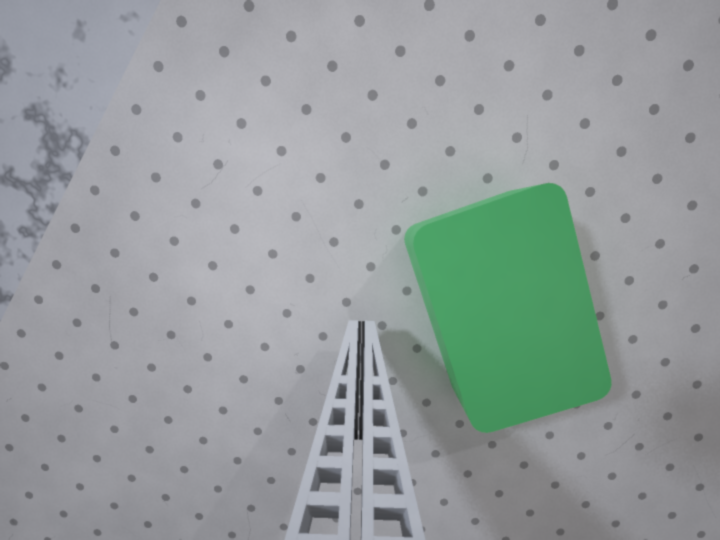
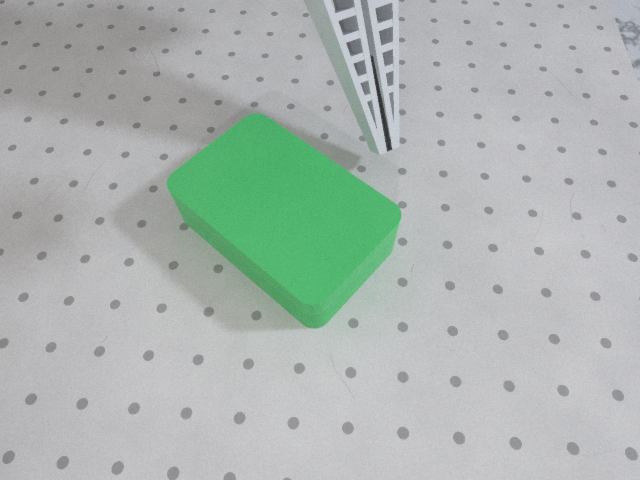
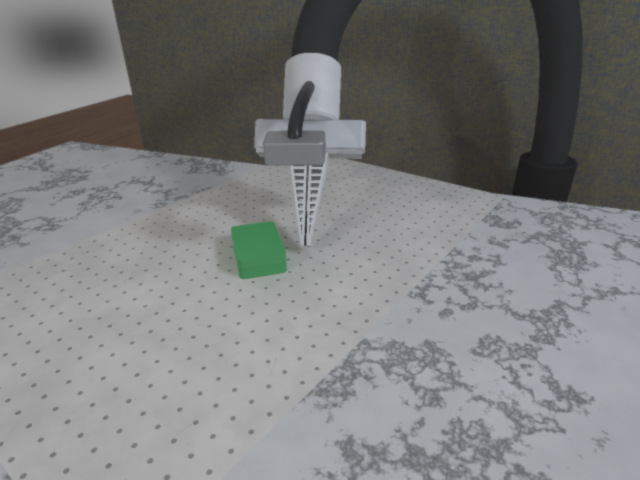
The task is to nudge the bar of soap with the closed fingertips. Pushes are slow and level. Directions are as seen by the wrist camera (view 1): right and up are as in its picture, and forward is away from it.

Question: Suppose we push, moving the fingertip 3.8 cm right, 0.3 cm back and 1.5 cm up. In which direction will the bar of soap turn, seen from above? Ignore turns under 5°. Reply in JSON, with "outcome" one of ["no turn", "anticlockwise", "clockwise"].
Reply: {"outcome": "clockwise"}
